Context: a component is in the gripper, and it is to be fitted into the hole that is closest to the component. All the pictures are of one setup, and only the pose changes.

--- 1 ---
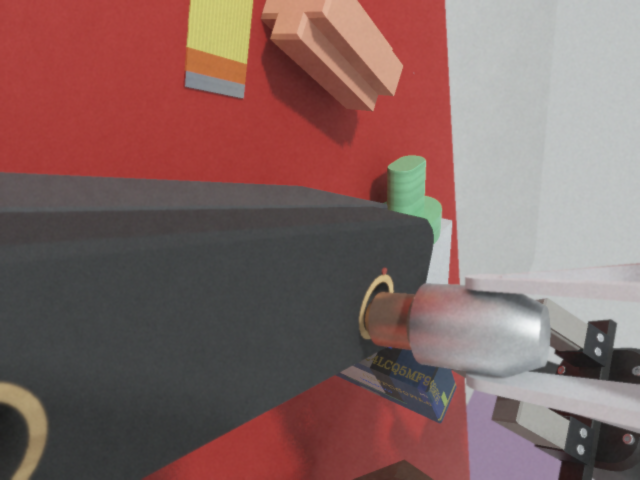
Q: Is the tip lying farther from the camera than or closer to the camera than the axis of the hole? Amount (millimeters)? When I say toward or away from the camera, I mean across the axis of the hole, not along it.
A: Closer, 2.5 mm
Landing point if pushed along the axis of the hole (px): (369, 316)

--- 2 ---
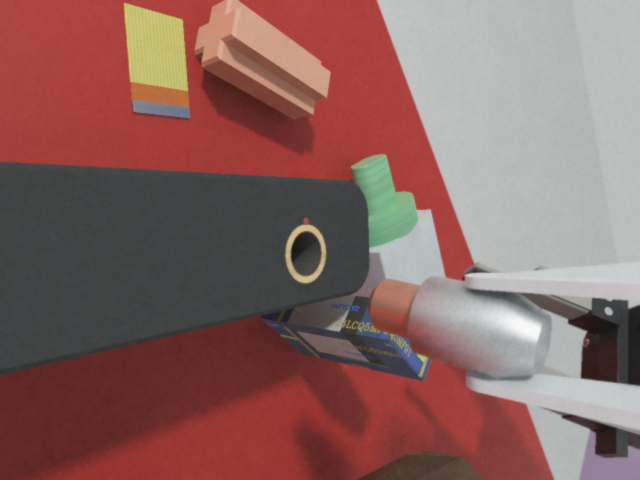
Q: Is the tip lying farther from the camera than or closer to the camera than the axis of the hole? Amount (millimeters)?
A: Closer, 2.0 mm
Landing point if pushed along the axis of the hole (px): (298, 294)

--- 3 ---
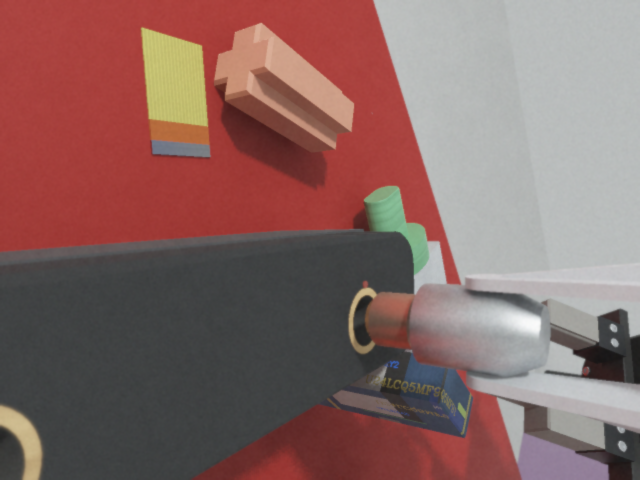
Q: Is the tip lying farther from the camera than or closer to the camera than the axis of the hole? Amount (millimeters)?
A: Closer, 4.9 mm
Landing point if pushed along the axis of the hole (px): (357, 316)

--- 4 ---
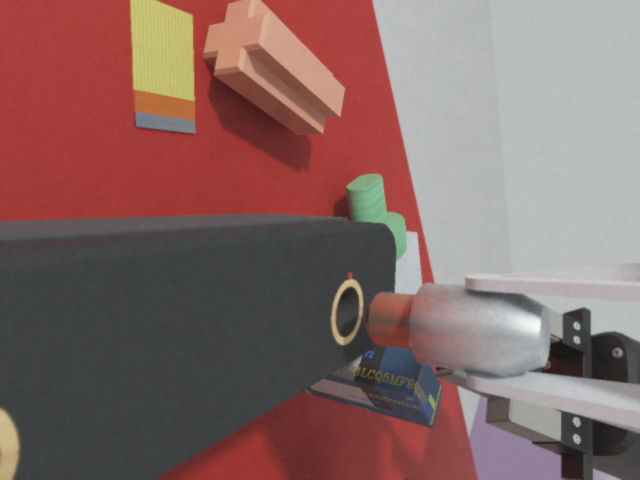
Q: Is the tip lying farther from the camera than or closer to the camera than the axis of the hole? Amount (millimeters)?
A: Closer, 1.7 mm
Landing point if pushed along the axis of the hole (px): (344, 312)

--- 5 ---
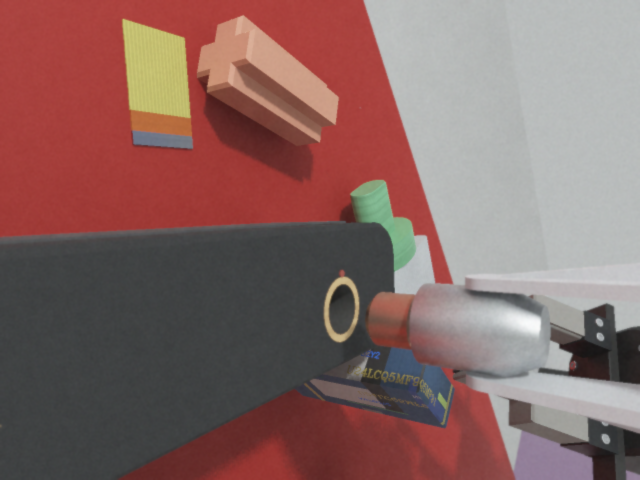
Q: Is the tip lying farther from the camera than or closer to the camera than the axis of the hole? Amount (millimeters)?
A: Closer, 2.1 mm
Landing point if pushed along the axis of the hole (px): (337, 314)

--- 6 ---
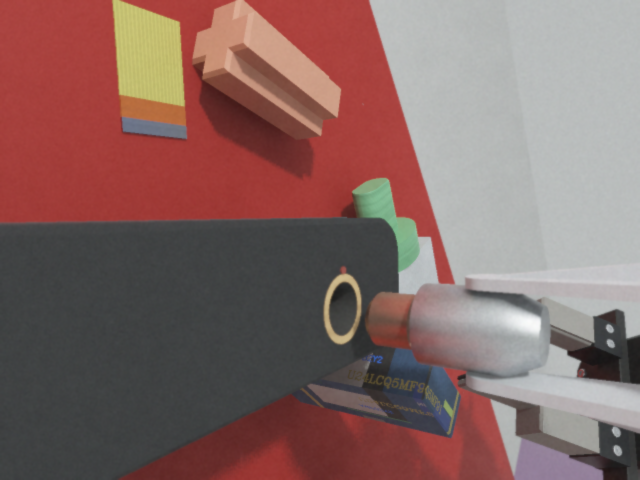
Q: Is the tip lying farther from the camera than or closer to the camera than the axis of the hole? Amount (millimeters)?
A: Farther, 5.6 mm
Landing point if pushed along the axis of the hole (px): (354, 315)

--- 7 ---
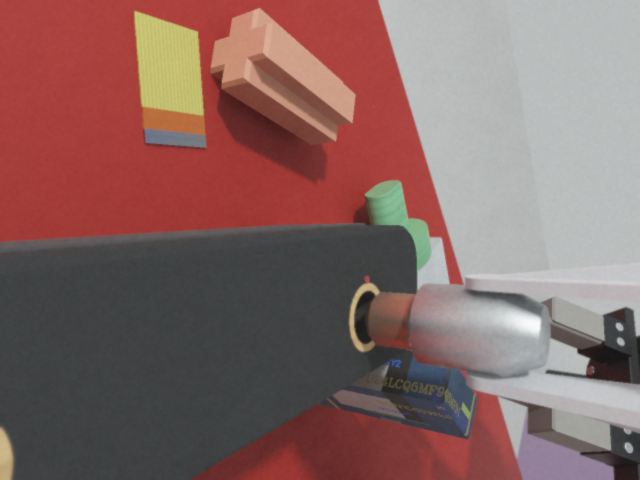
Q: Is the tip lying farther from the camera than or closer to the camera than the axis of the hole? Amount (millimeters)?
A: 0.0 mm
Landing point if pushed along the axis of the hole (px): (367, 317)

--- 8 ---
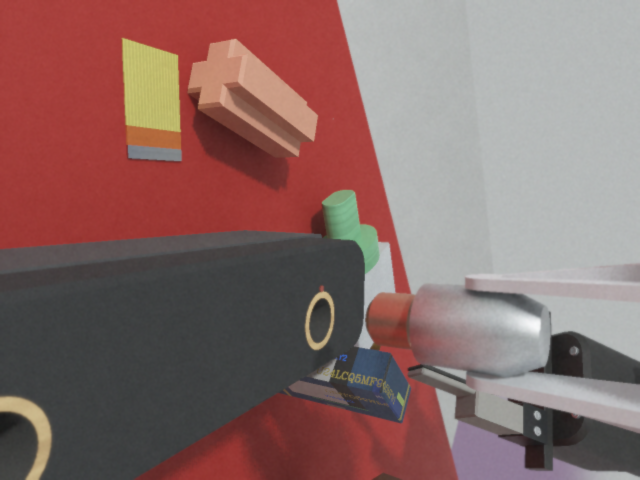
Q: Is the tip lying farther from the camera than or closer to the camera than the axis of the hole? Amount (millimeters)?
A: Closer, 14.3 mm
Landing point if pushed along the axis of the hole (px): (297, 307)
